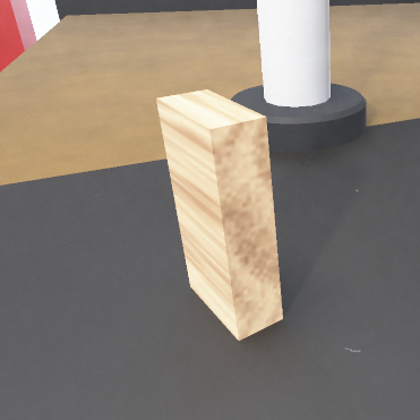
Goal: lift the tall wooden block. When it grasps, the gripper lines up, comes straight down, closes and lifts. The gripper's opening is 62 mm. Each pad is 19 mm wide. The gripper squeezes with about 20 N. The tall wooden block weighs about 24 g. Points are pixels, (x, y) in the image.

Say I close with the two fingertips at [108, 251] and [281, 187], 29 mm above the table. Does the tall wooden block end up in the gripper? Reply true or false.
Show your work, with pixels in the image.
Way in: clear.
The fingers overlap it by 39 mm from their tips.
Width at the pads: 16 mm
Once gripped, the pads press on it head-on.
Weight: about 24 g
Center of mass: [222, 214], 13 mm horizontally from the middle of where it's gripped
The pads can hold that.
Answer: true
